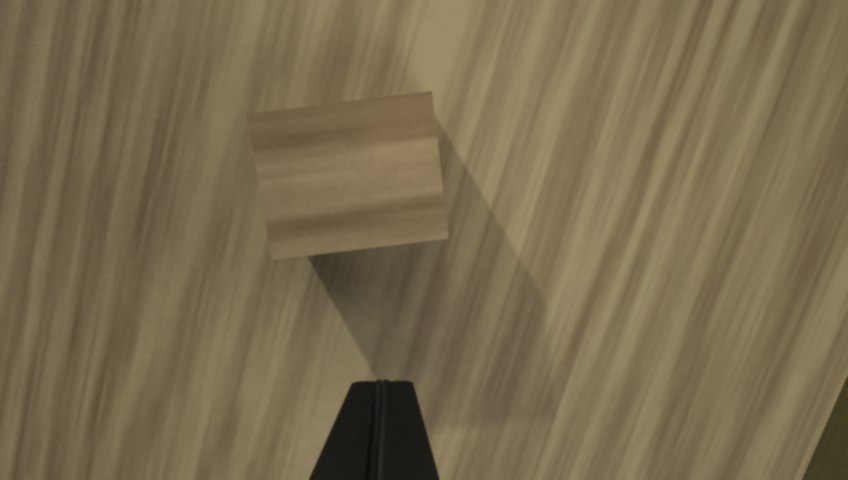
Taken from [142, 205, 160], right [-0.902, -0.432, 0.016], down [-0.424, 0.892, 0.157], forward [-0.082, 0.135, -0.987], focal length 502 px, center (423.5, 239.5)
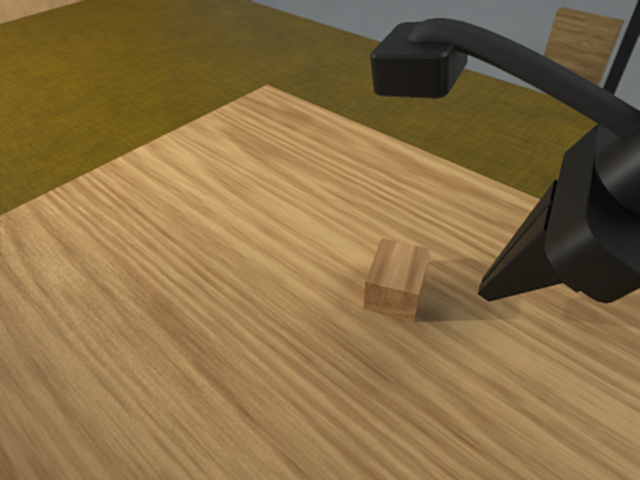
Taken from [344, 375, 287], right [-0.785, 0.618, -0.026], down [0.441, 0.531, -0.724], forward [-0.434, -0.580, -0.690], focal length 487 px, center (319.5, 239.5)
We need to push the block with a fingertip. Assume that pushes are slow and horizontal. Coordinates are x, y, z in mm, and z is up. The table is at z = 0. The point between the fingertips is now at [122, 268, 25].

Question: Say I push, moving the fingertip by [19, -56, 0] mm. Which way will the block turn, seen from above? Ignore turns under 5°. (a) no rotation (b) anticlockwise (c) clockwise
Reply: b

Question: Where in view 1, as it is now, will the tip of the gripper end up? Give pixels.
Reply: [407, 184]

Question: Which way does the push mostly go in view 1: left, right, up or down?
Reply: up

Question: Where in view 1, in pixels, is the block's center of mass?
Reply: [356, 175]

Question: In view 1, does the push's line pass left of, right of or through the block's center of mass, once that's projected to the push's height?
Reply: Right of it
